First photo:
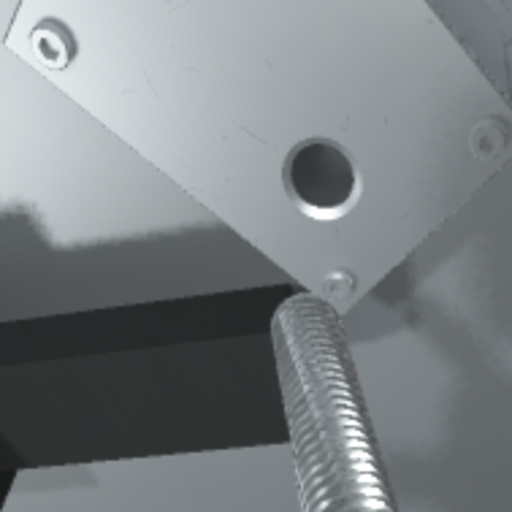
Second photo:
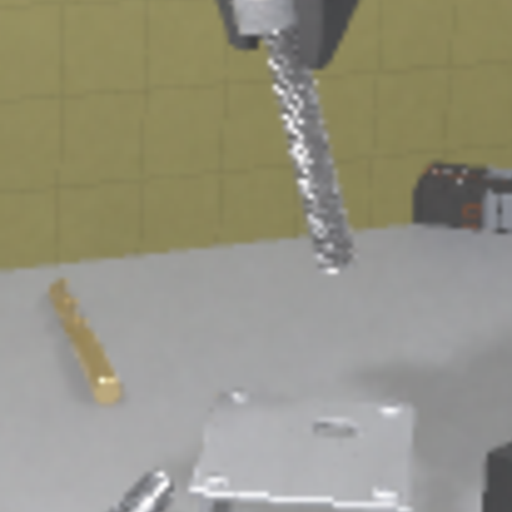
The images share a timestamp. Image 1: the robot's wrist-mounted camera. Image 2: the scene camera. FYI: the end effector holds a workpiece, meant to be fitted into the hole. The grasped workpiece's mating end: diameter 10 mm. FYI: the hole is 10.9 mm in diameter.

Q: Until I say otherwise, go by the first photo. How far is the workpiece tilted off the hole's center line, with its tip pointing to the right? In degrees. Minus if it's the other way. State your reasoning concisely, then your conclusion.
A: Tip at [306, 326]
30 mm back along its center line: [337, 456]
If it were straight, that would be at [281, 493]
The difference has a component of 47.5 px to the right
At about 8.84 px/mm, that's 47.5 / 8.84 = 5.4 mm
Its rear end leans asin(5.4 / 30) = 10° that way, so its tip points to the left
=> -10
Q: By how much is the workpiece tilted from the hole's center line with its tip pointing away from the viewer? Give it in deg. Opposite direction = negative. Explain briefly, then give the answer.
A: Tip at [306, 326]
30 mm back along its center line: [337, 456]
If it were straight, that would be at [281, 493]
The difference has a component of 38.1 px toward the viewer
At about 5.74 px/mm, that's 38.1 / 5.74 = 6.6 mm
Its rear end leans asin(6.6 / 30) = 13° that way, so its tip points away from the viewer
=> +13
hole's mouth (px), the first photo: [322, 180]
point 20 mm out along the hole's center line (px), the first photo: [311, 250]
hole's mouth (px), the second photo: [334, 428]
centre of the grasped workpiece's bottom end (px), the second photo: [337, 267]
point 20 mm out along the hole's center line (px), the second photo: [339, 347]
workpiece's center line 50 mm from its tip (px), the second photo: [288, 58]
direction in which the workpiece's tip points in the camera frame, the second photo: [0.23, 0.96, 0.17]
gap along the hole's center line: 39.2 mm
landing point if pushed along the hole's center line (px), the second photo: [328, 427]
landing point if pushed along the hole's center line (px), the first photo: [328, 175]
